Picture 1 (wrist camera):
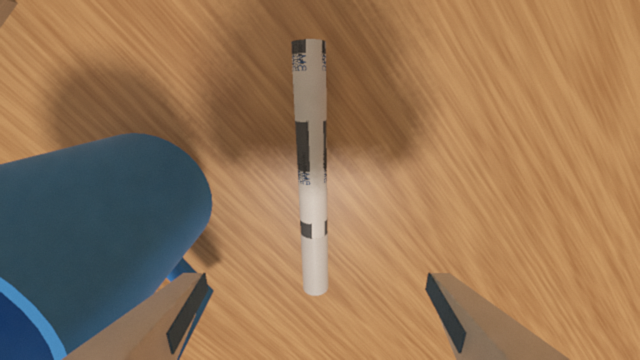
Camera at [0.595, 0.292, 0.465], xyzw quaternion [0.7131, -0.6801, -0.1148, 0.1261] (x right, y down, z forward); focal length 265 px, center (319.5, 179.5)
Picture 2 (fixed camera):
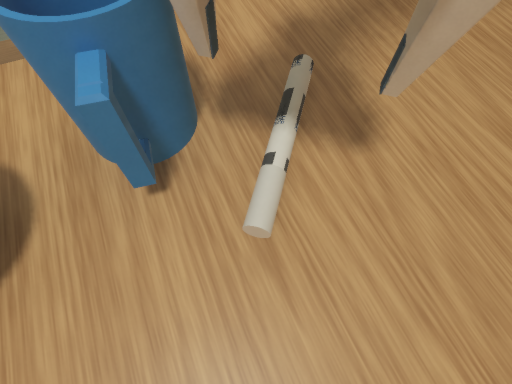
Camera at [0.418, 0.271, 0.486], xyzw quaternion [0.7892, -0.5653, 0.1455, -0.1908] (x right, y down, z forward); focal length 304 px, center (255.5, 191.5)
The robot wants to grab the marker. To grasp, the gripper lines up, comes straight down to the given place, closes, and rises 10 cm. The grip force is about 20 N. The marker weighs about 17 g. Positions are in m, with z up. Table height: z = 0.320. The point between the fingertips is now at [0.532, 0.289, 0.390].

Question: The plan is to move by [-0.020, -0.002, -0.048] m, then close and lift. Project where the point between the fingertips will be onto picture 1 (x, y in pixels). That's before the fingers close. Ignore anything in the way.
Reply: [319, 249]

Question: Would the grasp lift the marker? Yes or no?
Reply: No

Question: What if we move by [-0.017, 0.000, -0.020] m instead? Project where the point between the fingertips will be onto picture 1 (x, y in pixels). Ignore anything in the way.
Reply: [314, 281]

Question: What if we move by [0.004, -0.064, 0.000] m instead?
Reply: [501, 277]
